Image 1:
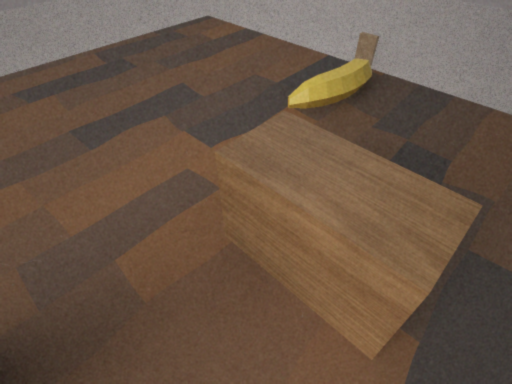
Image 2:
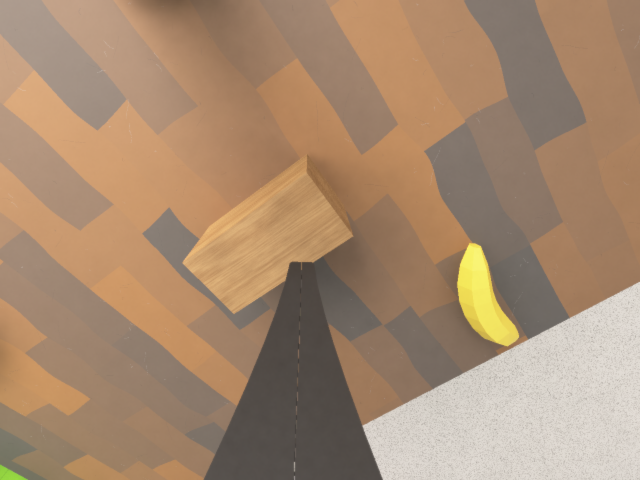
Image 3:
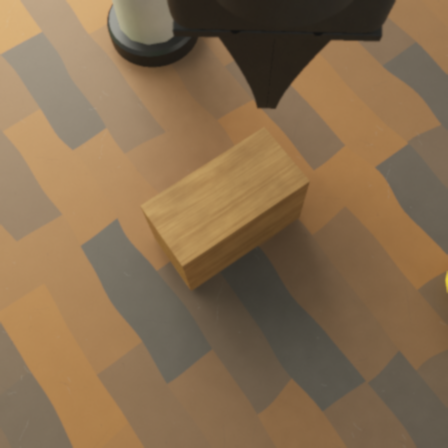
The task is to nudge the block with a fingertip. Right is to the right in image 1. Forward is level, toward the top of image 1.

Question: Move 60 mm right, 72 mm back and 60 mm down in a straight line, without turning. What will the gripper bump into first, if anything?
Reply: Nothing
